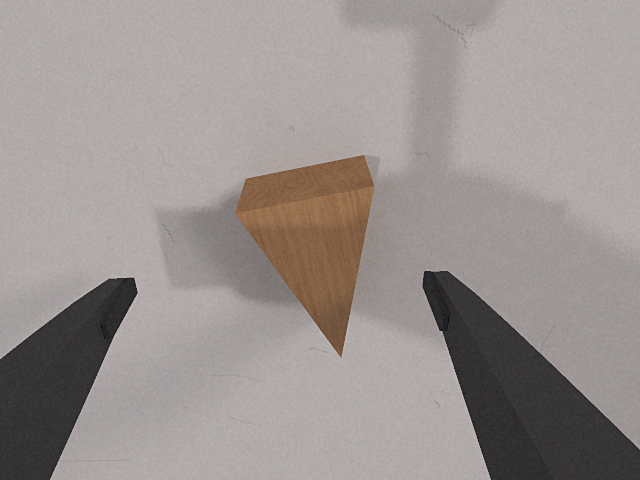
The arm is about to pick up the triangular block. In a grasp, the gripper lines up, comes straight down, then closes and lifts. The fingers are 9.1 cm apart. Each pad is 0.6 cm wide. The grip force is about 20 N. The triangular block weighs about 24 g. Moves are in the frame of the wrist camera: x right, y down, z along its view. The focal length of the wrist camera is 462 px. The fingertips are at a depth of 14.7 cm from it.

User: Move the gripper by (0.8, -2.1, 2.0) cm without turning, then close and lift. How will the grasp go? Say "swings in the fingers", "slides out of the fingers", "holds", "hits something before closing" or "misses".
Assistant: holds

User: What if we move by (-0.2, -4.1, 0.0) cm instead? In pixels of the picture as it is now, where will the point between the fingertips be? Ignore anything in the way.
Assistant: (272, 152)

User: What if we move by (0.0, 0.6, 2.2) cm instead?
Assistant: (285, 293)

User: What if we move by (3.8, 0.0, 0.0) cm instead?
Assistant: (401, 281)
